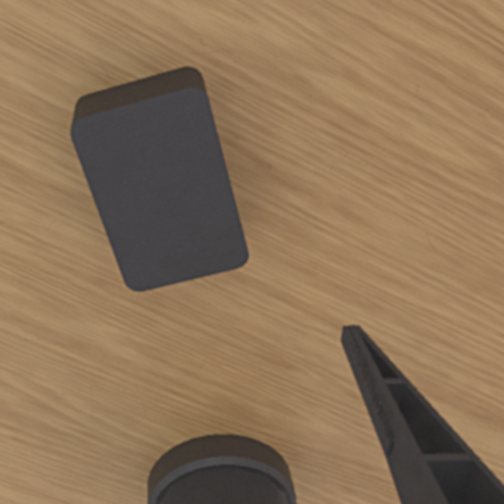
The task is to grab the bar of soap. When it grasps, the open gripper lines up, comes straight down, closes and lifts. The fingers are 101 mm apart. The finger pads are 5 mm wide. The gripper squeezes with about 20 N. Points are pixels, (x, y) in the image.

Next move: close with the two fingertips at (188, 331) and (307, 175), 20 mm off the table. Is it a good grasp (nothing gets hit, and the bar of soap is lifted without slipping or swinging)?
No.
